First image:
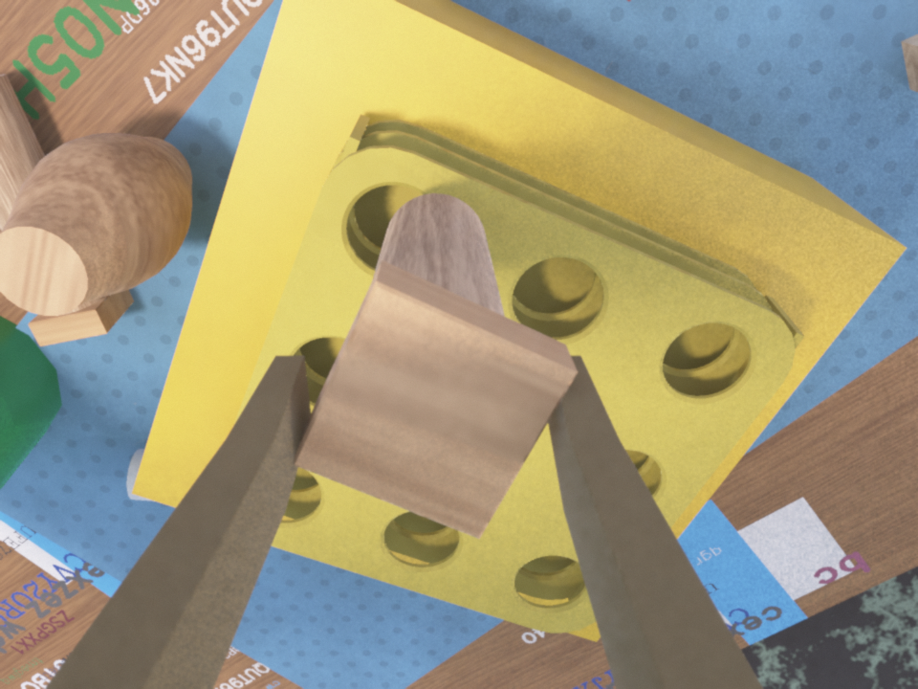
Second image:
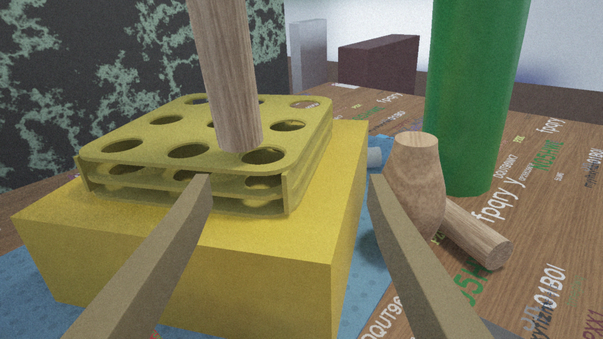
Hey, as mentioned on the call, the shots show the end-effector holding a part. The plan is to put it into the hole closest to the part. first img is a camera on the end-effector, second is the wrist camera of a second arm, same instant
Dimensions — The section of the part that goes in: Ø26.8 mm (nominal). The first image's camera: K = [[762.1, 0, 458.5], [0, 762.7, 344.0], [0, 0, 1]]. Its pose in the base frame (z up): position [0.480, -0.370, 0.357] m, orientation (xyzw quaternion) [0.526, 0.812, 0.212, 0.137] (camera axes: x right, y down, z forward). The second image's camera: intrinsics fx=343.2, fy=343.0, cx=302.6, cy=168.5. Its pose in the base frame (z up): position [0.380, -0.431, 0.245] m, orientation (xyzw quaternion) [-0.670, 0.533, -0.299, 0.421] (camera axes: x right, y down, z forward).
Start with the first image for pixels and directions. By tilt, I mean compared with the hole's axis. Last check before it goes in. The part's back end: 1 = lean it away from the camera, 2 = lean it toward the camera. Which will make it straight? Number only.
1

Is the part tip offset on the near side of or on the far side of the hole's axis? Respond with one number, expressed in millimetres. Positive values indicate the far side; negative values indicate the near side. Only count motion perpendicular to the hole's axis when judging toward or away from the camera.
-3.1

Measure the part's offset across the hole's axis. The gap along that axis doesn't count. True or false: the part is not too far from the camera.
True
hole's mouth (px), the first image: (394,233)
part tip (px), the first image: (435,243)
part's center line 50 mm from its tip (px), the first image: (434,302)
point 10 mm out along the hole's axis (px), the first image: (391,246)
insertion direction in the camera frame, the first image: [0.00, -0.49, 0.87]
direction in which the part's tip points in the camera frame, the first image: [-0.02, -0.36, 0.93]
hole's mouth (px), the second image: (262,153)
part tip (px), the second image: (240,140)
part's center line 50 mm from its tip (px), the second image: (225,56)
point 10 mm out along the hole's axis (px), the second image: (261,138)
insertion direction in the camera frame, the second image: [0.05, 0.88, 0.47]
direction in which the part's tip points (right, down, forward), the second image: [0.05, 0.81, 0.58]
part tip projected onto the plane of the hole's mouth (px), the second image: (243,156)
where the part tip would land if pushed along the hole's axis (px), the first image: (436,229)
